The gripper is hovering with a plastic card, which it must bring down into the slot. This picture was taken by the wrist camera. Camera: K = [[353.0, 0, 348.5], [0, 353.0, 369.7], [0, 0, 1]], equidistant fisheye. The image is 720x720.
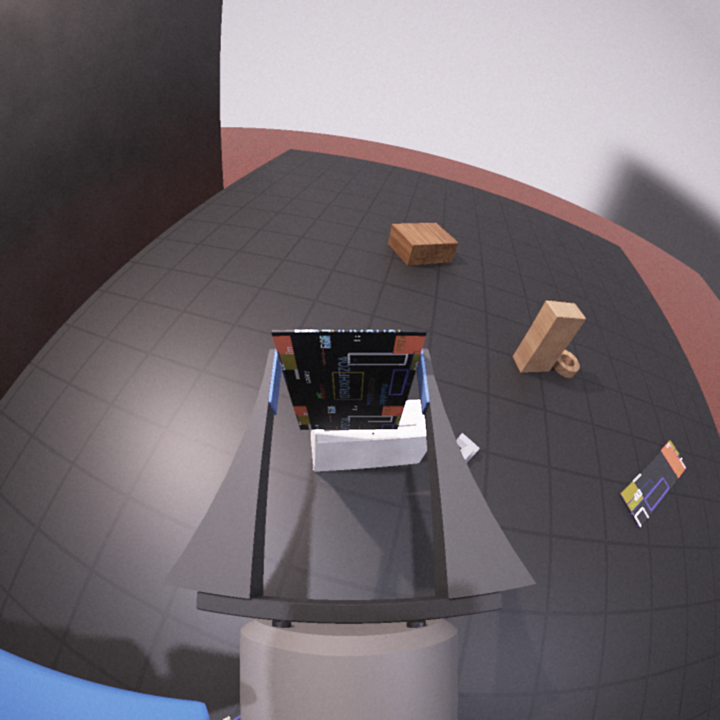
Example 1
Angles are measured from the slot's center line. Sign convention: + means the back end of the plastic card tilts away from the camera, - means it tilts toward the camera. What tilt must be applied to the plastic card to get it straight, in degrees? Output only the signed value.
+9
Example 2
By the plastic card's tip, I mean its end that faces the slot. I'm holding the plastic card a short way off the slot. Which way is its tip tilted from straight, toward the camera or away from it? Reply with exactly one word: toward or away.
away
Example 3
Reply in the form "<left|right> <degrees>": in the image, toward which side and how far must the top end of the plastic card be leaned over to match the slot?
right 4
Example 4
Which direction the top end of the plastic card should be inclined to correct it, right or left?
It should be inclined to the right.
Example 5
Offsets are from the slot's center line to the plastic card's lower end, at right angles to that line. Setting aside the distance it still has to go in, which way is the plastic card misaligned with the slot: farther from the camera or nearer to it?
Nearer
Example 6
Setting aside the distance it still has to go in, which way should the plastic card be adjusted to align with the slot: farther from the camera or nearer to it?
Farther
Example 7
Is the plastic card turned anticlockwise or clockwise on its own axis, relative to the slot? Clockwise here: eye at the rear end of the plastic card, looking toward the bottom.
Clockwise
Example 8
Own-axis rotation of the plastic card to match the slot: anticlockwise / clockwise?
Anticlockwise
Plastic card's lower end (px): (349, 429)
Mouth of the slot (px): (371, 427)
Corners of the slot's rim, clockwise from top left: (324, 429), (415, 423), (416, 426), (324, 431)
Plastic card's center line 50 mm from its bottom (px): (349, 383)
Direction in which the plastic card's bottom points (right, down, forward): [0.00, 0.54, 0.84]
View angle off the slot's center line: 32°
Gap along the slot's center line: 5 mm
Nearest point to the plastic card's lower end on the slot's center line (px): (373, 423)
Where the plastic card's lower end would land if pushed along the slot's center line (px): (348, 433)
